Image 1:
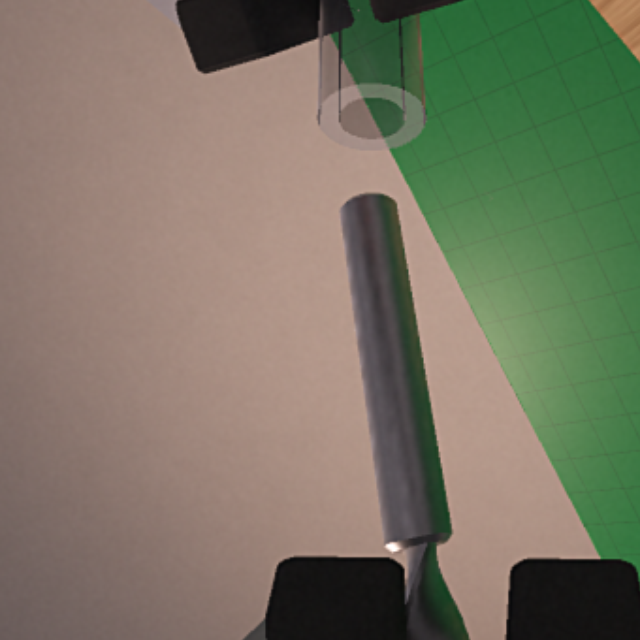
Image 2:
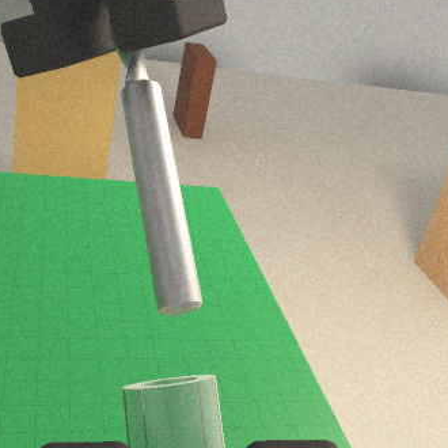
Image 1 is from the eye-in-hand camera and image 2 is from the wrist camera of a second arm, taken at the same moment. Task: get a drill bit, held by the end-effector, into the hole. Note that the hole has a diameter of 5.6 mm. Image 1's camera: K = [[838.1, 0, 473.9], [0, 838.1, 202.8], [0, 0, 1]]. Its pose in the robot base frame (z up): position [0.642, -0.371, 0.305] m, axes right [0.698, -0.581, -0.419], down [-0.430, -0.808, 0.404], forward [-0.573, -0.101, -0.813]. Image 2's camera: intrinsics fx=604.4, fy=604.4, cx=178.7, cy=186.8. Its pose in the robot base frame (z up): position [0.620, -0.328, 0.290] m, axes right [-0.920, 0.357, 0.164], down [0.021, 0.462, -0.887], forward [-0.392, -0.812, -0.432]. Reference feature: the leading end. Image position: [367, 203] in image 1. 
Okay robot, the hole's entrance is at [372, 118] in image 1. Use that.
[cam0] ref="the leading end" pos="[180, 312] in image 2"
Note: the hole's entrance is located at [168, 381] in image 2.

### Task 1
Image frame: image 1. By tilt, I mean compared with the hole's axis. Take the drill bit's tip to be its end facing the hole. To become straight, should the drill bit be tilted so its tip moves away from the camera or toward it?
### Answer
It should be tilted so its tip moves away from the camera.

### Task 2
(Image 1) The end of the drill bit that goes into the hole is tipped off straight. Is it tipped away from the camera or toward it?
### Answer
toward

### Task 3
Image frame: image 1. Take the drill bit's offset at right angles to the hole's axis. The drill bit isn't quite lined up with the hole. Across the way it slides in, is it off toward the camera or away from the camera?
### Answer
away

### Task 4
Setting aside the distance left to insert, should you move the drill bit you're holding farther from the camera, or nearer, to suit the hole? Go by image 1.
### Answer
Nearer

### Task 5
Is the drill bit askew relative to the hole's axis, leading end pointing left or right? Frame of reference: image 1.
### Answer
left
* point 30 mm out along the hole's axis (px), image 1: [379, 482]
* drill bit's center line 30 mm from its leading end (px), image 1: [427, 594]
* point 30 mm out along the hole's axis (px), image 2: [137, 93]
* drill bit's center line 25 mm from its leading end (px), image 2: [142, 102]
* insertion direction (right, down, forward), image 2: [0.12, 0.97, -0.23]
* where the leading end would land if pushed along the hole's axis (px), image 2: [188, 377]
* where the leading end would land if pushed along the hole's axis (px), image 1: [366, 141]
